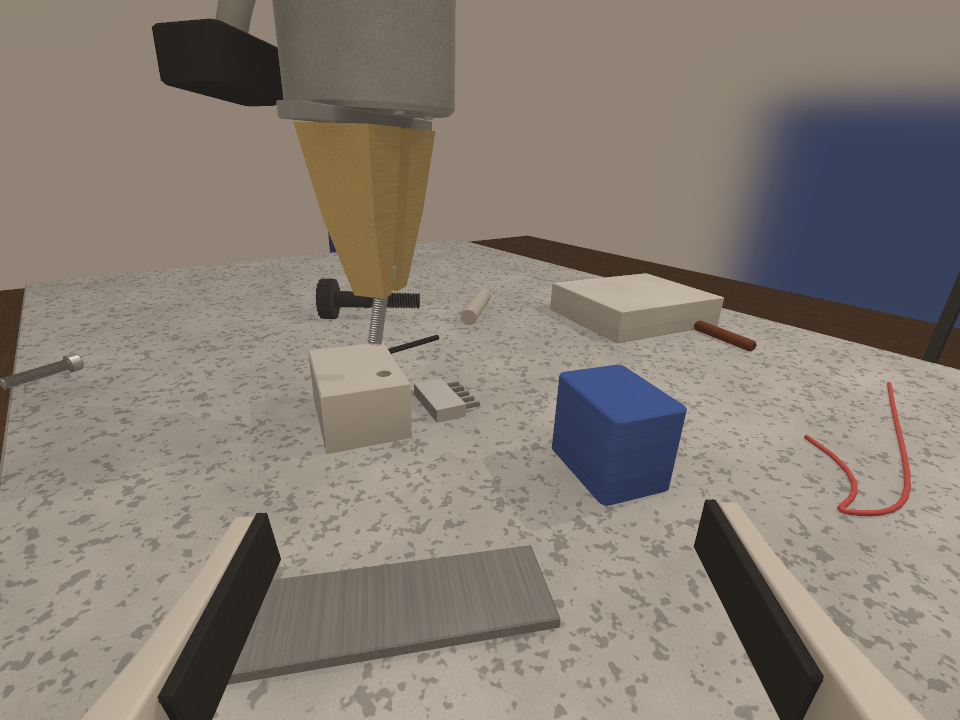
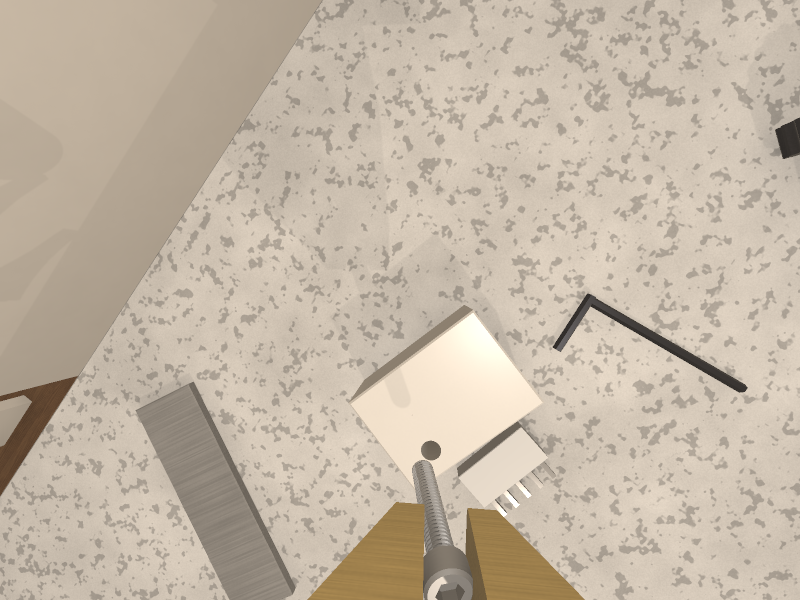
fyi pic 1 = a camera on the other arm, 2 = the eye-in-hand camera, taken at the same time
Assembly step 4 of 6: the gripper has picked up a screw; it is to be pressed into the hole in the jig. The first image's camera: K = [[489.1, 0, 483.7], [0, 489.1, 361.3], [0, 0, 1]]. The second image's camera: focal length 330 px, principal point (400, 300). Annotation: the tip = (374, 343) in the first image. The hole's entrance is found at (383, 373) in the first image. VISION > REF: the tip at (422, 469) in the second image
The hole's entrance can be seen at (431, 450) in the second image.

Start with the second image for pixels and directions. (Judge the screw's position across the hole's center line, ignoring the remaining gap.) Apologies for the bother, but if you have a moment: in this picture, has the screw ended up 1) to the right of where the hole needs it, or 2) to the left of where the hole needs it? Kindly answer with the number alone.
2

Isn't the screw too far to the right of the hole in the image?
No

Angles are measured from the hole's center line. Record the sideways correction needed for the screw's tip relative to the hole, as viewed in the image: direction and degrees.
Right, 9.7°

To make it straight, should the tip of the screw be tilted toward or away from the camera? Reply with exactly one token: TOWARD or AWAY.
AWAY
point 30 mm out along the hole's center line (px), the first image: (381, 324)
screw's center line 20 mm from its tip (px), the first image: (379, 308)
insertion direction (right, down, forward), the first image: [-0.03, 0.92, 0.40]
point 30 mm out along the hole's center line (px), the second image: (431, 495)
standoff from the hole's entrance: 19.6 mm
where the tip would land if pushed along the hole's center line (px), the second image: (423, 443)
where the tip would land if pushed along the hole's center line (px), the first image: (376, 375)
